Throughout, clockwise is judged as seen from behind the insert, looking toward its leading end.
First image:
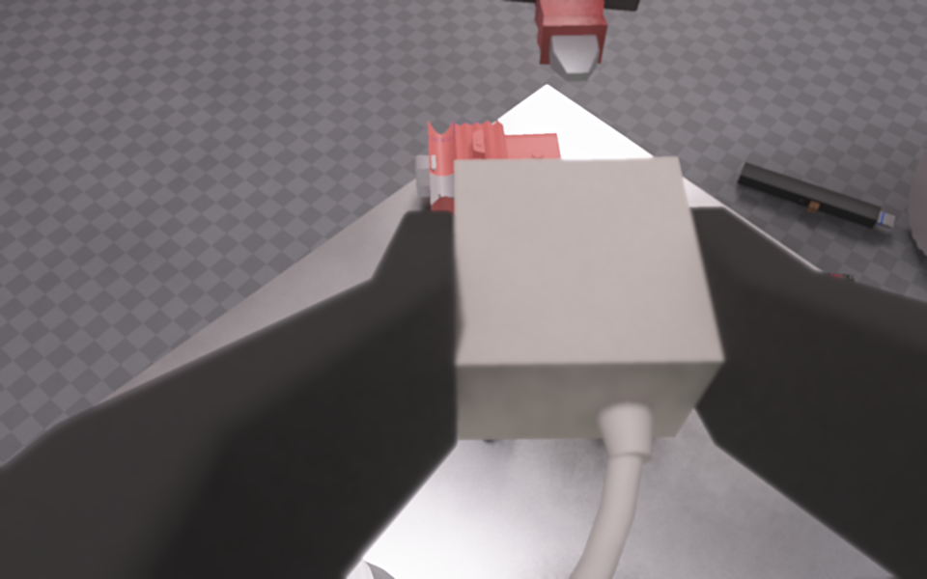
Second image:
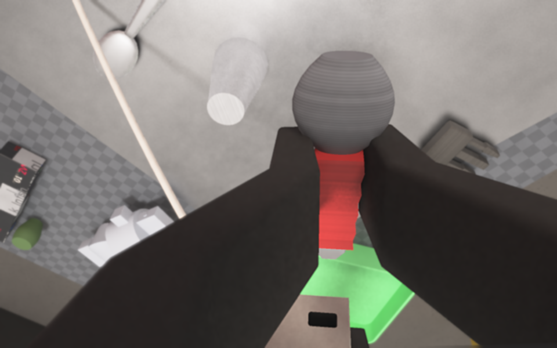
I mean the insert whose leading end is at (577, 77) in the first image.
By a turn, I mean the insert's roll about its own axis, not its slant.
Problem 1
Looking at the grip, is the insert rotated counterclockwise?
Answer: No
